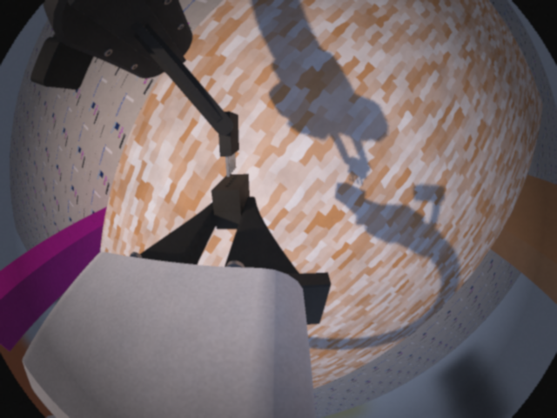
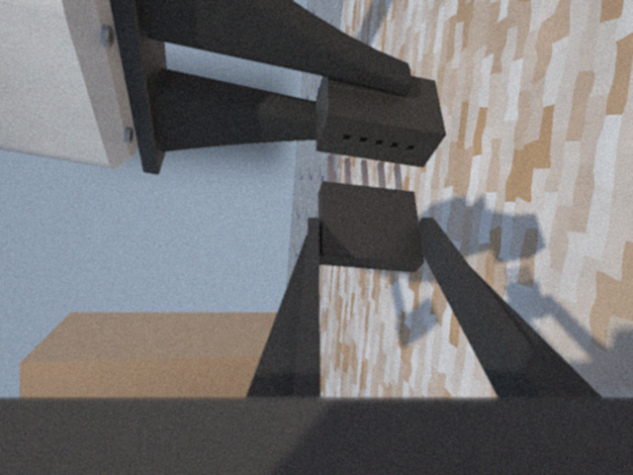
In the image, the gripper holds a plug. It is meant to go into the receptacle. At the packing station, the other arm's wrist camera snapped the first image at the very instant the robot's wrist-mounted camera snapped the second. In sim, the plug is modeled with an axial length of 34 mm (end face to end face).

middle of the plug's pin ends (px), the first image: [231, 171]
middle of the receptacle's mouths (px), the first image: [232, 180]
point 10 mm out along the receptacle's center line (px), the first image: [231, 165]
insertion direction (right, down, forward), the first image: [0.00, 0.91, 0.40]
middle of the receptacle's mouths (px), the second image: [379, 143]
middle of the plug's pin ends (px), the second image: [363, 161]
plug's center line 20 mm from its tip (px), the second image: [367, 218]
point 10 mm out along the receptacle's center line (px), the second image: [382, 169]
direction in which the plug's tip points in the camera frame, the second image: [0.00, -0.87, 0.50]
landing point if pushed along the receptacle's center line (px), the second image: [362, 144]
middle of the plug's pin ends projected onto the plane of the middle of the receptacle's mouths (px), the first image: [232, 183]
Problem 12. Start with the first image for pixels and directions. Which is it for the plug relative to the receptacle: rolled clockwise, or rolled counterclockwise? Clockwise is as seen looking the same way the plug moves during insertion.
counterclockwise
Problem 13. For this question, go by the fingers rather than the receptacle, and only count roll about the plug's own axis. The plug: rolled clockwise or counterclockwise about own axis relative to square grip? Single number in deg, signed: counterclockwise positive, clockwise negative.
-10
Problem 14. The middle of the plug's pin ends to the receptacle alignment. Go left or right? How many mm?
0.2 mm left
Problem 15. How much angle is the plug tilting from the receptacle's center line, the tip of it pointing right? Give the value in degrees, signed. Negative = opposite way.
0
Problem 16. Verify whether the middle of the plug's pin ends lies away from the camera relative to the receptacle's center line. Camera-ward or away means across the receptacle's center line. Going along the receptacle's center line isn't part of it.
no
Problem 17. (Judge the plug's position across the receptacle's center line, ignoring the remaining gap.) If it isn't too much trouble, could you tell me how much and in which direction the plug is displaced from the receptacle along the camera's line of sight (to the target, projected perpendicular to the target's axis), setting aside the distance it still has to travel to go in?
5.2 mm toward the camera
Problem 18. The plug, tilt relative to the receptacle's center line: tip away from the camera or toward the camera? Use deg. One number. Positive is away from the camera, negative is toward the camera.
0
